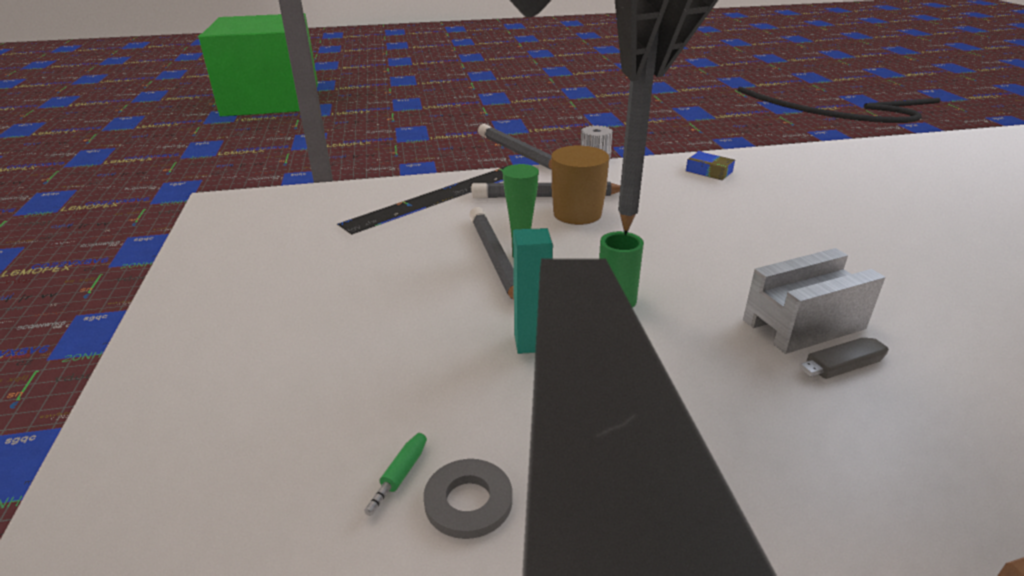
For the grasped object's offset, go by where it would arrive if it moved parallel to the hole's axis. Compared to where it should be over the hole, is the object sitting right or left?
right

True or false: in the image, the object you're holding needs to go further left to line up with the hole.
True

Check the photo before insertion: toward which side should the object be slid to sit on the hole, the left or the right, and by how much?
The left, 1 mm
